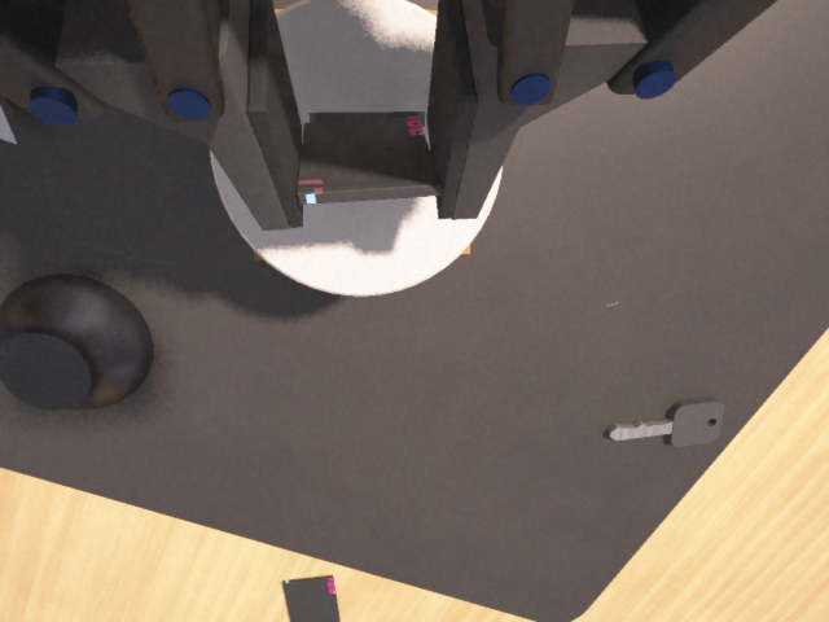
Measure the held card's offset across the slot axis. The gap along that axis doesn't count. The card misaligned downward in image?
Yes

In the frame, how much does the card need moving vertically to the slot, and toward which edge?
0.7 mm, toward the top edge

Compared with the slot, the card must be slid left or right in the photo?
Right

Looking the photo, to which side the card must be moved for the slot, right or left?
Right

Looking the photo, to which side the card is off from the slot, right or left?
Left

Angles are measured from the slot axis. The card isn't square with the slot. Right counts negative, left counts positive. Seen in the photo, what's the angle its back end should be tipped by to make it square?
2°

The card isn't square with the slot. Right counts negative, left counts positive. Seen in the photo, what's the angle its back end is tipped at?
-2°

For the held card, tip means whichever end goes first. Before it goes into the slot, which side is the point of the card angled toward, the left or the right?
It's angled toward the left.

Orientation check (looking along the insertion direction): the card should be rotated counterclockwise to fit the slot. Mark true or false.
False

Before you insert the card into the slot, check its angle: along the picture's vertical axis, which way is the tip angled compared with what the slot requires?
Up

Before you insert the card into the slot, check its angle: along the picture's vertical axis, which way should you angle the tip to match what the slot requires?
Down

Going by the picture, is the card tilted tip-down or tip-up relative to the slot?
tip-up
